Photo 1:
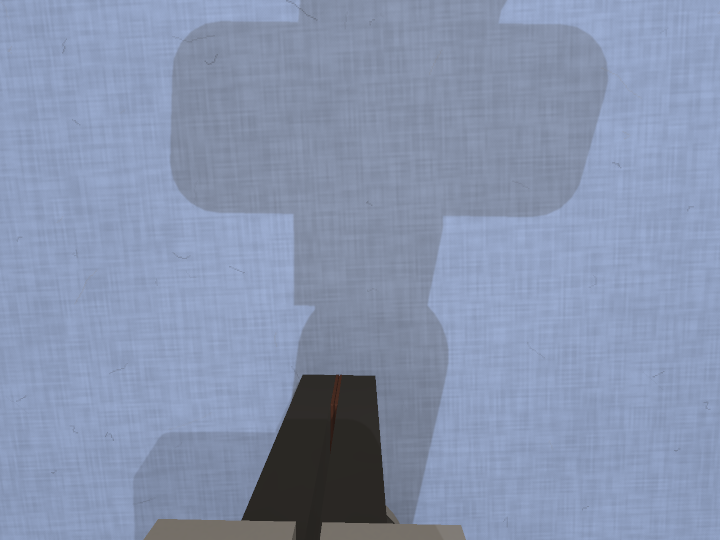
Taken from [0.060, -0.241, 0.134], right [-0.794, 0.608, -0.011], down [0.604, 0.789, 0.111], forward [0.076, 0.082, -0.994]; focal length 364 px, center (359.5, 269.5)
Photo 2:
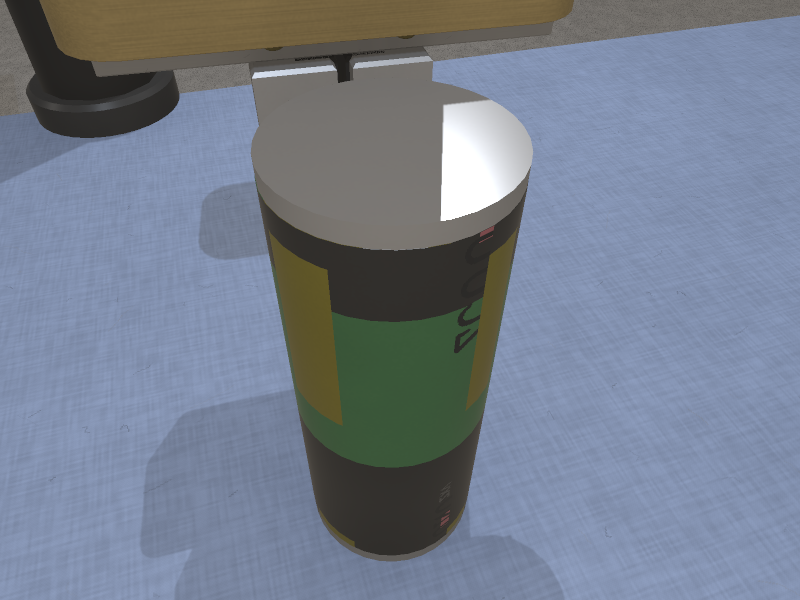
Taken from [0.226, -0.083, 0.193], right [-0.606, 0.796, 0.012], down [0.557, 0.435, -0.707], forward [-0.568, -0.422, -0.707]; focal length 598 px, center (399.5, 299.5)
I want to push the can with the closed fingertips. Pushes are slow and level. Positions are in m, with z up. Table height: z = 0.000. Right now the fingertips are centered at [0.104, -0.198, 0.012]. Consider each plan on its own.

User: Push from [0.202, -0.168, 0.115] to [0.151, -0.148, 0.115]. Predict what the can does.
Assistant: It starts to tip over.

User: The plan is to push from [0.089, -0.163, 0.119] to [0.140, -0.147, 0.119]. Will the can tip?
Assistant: Yes.
